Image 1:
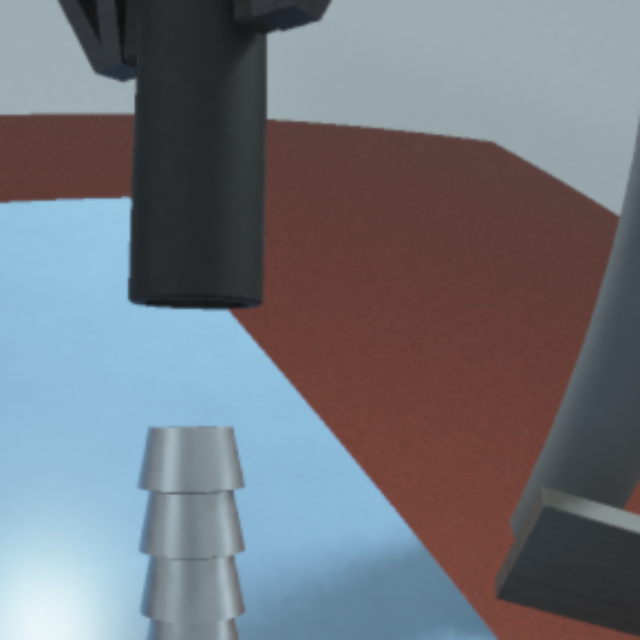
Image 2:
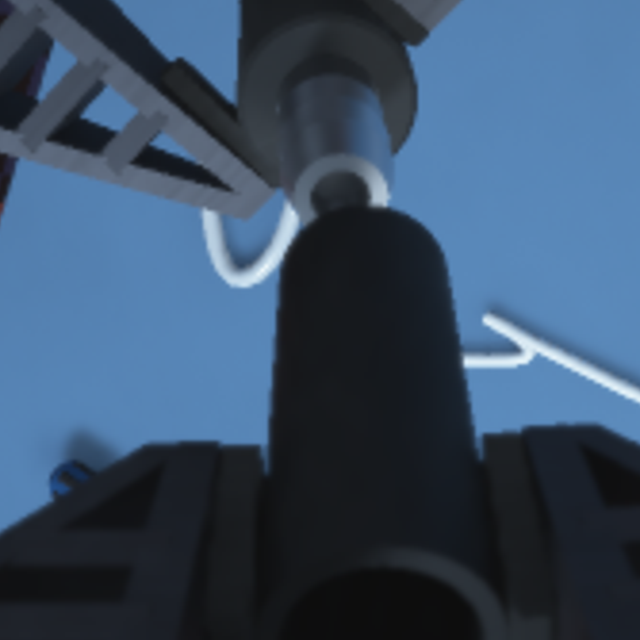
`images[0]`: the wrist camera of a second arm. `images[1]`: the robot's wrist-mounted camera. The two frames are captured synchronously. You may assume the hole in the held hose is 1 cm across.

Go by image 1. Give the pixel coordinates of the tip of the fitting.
[190, 426]
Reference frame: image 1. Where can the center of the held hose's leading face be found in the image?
[195, 304]
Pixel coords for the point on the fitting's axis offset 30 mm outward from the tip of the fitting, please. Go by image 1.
[187, 102]
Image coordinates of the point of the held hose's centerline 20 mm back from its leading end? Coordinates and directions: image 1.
[201, 96]
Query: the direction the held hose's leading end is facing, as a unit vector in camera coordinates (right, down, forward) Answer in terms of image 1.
[-0.03, 0.99, 0.12]
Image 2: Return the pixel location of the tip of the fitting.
[340, 198]
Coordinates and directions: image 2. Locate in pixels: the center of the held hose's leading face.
[363, 280]
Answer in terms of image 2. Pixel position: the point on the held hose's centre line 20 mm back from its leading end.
[370, 427]
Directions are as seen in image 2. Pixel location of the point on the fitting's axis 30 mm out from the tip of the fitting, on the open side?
[368, 394]
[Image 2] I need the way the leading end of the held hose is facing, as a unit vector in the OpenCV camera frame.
[-0.04, -0.33, 0.94]
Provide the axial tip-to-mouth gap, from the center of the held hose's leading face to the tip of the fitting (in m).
0.011
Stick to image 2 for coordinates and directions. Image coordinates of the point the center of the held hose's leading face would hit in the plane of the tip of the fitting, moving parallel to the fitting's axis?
[354, 217]
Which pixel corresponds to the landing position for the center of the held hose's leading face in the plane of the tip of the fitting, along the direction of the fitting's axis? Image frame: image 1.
[196, 426]
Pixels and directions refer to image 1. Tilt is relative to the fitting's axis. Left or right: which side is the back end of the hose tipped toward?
Right
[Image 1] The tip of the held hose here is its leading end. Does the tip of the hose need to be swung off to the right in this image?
Yes.
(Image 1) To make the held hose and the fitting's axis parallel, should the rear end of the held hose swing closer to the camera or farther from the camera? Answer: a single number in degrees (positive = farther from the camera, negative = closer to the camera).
2.1
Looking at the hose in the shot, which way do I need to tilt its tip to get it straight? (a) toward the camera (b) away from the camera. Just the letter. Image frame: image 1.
a
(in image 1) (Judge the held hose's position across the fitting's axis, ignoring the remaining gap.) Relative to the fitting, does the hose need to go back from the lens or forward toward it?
Forward toward the lens, 2 mm.
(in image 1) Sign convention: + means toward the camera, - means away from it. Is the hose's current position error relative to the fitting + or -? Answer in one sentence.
The error is -.
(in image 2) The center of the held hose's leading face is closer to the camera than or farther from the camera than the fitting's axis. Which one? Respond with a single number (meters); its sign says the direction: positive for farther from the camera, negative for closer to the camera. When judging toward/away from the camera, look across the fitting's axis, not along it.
0.002
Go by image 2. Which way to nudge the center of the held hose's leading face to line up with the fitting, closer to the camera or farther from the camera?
closer
